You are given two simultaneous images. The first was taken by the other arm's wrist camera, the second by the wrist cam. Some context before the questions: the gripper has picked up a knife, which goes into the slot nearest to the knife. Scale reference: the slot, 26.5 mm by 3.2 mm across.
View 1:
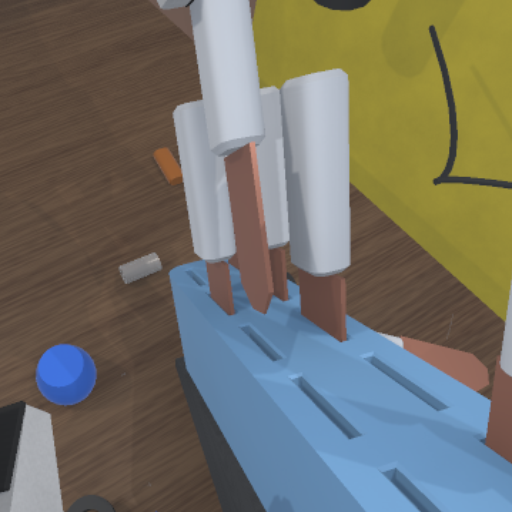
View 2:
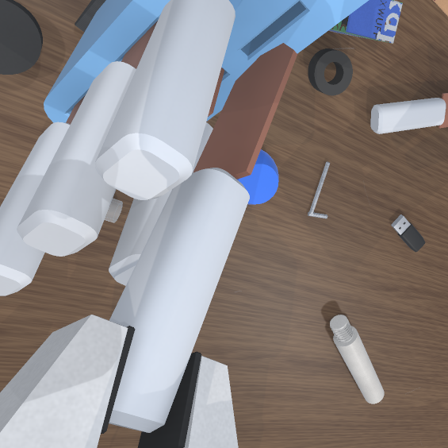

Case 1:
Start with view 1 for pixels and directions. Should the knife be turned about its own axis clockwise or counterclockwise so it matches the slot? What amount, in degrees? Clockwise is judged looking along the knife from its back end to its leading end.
3° counterclockwise
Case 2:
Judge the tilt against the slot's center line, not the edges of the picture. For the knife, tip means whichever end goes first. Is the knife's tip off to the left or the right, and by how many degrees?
The right, 2°
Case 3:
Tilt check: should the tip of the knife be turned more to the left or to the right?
left
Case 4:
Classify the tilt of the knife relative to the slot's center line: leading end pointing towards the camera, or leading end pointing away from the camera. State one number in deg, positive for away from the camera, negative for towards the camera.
-12
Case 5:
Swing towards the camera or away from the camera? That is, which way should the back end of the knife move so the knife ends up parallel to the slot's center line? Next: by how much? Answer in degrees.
12° towards
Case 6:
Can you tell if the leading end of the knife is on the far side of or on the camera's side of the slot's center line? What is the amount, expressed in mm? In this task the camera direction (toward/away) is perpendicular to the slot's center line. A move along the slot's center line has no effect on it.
2.0 mm to the camera's side
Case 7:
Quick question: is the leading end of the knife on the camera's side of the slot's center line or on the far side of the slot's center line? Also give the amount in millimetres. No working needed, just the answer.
2.0 mm to the camera's side
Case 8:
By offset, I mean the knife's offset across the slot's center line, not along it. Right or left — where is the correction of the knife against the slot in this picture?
Left
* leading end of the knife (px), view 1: (259, 311)
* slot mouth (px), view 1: (260, 339)
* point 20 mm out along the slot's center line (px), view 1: (254, 285)
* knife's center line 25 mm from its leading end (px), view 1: (249, 233)
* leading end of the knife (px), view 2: (272, 50)
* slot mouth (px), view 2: (271, 31)
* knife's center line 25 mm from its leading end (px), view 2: (246, 110)
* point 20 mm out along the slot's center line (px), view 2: (264, 71)
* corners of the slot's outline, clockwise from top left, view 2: (240, 50), (299, 2), (306, 10), (247, 57)
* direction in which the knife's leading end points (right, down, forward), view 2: [0.21, -0.86, 0.47]
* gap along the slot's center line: 11.6 mm
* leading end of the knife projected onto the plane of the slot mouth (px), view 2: (276, 27)
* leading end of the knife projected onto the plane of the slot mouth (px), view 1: (262, 342)
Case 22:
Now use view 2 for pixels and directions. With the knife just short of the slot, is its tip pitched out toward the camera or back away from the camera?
Out toward the camera
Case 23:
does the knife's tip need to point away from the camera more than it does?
yes
